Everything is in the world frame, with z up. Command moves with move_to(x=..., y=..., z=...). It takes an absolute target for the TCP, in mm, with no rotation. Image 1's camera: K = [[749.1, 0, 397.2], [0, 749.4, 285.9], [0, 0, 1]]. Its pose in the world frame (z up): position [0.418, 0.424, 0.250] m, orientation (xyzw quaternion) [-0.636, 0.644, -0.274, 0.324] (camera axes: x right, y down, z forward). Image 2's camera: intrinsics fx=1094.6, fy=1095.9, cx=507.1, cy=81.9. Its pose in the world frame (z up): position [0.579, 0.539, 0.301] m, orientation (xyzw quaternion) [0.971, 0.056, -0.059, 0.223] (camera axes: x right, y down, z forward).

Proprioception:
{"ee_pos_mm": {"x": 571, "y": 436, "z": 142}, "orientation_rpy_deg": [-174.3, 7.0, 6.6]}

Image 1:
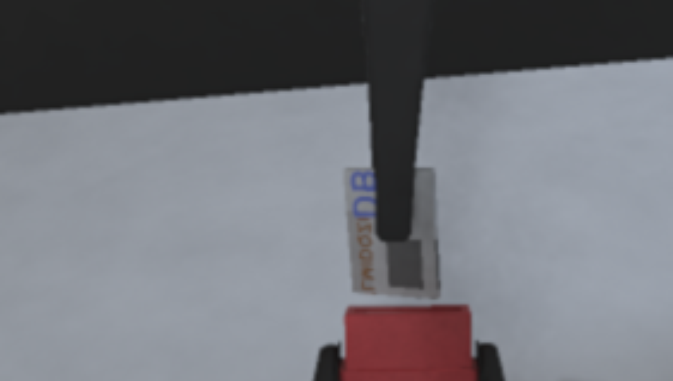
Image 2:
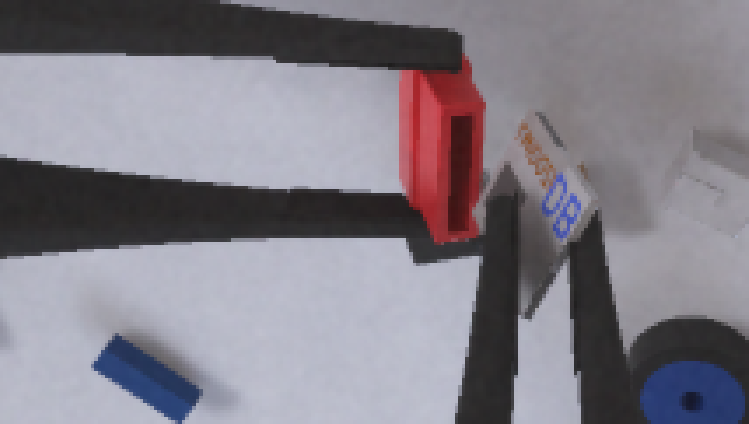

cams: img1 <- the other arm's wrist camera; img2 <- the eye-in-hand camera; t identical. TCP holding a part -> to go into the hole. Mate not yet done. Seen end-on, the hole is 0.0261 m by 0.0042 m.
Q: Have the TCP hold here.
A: move_to(x=571, y=436, z=142)
